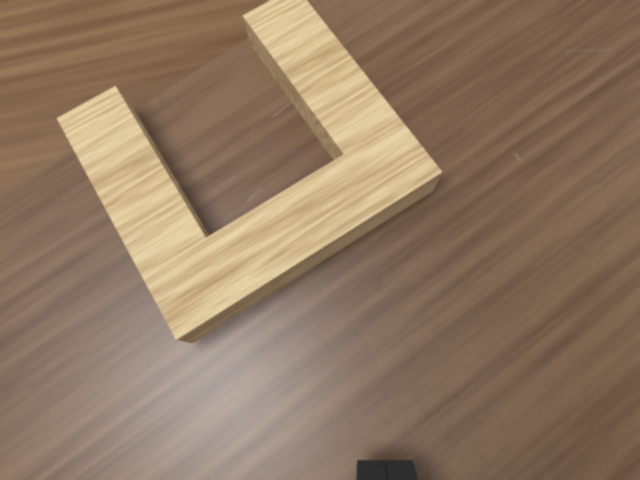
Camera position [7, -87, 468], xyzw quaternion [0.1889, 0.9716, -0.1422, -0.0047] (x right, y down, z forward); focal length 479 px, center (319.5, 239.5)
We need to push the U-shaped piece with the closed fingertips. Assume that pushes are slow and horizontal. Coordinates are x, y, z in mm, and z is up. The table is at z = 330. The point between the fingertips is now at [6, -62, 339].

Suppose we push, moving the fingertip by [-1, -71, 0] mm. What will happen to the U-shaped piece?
It slides along with almost no turn.

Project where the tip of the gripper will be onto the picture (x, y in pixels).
[286, 219]
